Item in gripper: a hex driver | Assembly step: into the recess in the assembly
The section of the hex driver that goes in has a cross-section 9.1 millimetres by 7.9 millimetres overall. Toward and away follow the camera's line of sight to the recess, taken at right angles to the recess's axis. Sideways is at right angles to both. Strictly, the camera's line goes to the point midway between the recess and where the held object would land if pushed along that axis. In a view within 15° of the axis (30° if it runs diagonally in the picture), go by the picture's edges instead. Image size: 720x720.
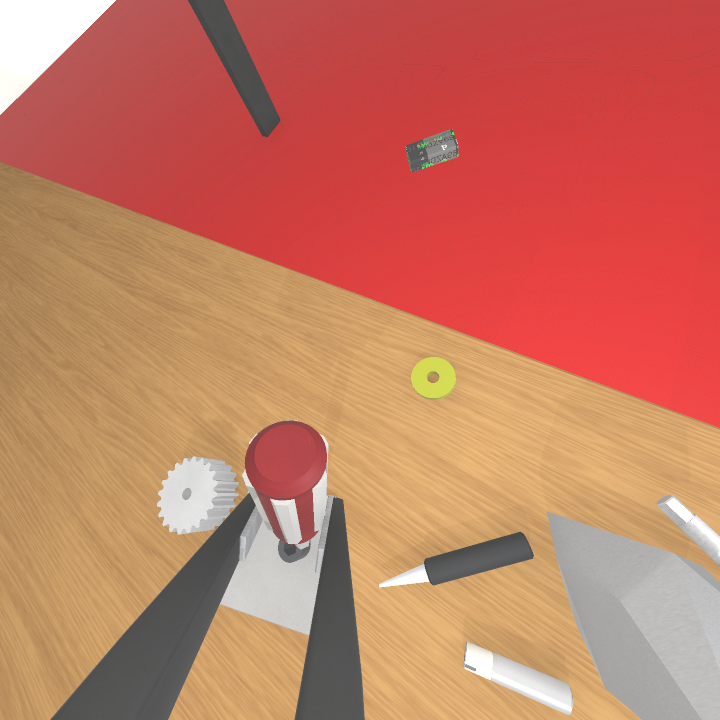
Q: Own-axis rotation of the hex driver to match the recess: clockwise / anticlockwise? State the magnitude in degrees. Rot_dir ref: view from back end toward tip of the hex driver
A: Clockwise, 4°

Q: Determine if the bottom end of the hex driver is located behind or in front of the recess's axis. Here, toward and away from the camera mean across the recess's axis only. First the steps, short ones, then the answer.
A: Tip at x=302, y=540, recess at x=290, y=547
Gap along the axis ≈ 17.4 mm
Pushed straight in, it lands at x=314, y=536
Its miss has a component of 26.4 px toward the viewer
Scale that way ≈ 1.59 px/mm
Offset = 26.4 / 1.59 = 16.6 mm
Final answer: In front

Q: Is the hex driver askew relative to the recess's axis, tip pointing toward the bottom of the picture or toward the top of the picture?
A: Down

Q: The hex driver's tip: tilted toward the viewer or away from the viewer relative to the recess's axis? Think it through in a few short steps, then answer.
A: Tip at x=302, y=540
50 mm back along its center line: x=297, y=514
If it were straight, that would be at x=249, y=555
The difference has a component of 46.6 px toward the viewer
At about 2.25 px/mm, that's 46.6 / 2.25 = 20.7 mm
Its back end leans asin(20.7 / 50) = 24° that way, so its tip points away from the viewer
Final answer: Away
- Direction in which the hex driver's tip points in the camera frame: [-0.08, 0.65, 0.76]
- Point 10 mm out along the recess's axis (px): x=282, y=549
